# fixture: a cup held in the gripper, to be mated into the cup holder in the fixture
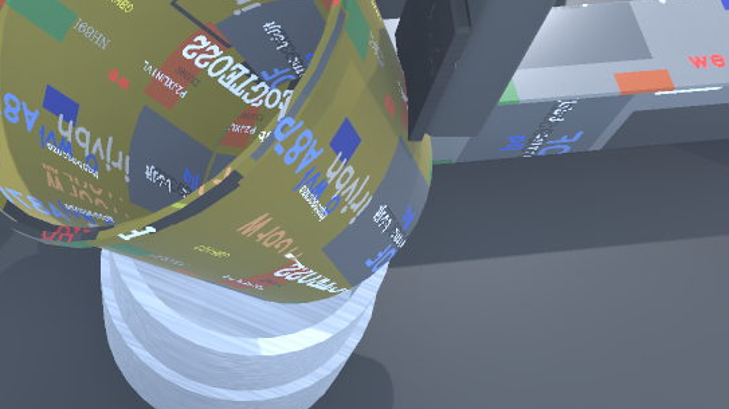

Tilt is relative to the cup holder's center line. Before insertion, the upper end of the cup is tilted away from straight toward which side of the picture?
Left

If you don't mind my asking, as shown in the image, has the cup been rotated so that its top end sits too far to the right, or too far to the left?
Its top end sits 33° too far to the left.

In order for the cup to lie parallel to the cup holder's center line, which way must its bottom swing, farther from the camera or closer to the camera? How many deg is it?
12° closer

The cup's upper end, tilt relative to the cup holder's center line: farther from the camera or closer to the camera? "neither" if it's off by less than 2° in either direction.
Closer
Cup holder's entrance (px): x=250, y=218
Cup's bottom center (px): x=307, y=181
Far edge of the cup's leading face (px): x=327, y=69
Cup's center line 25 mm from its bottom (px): x=232, y=113
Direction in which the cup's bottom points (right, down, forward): [0.54, 0.38, 0.75]
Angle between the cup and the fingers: 33°
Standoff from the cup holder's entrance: 19.0 mm
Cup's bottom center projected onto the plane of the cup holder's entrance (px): x=291, y=230
